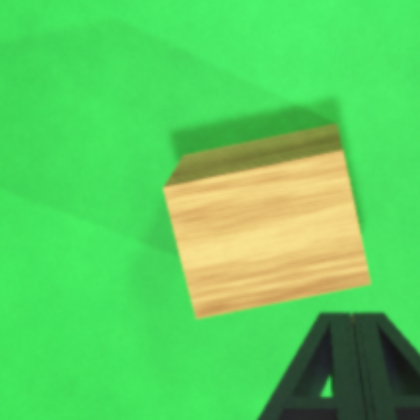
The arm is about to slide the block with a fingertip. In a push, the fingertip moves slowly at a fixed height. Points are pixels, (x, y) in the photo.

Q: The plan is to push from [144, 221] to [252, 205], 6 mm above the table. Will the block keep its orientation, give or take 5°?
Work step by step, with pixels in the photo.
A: In the photo, it goes mostly right.
The center of mass is at [270, 215]. Projected to the push's height, it's at [272, 201].
The push's line passes through the center of mass.
Pushing right, through the center of mass, slides it with almost no turn.
Answer: Yes
